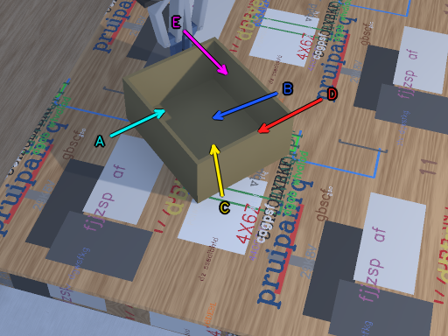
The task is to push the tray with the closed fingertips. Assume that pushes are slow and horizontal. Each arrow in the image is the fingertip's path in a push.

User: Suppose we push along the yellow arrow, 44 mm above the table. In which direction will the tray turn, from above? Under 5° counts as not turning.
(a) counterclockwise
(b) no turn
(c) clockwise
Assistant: b
